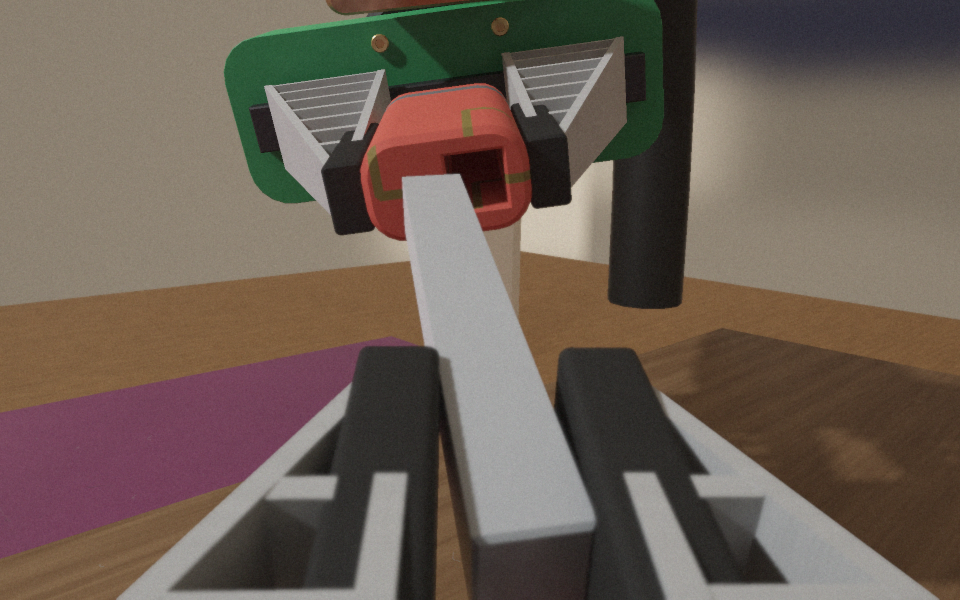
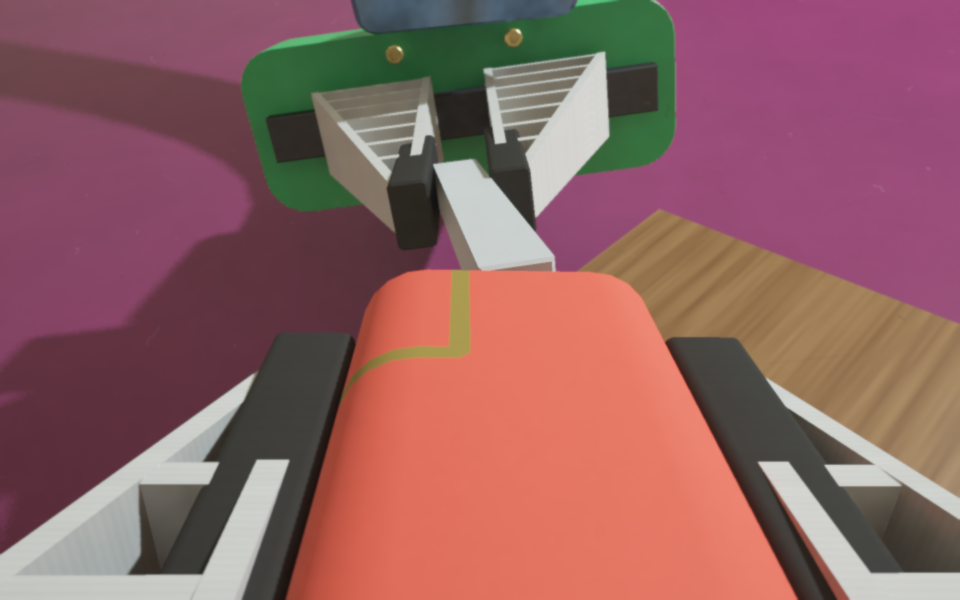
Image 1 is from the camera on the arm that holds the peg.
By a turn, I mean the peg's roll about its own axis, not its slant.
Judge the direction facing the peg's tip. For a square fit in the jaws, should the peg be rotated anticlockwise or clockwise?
anticlockwise
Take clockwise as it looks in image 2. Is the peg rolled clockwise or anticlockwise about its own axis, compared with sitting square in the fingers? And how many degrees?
2 degrees clockwise
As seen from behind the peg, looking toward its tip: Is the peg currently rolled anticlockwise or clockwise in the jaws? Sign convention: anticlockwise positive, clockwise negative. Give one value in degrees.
2
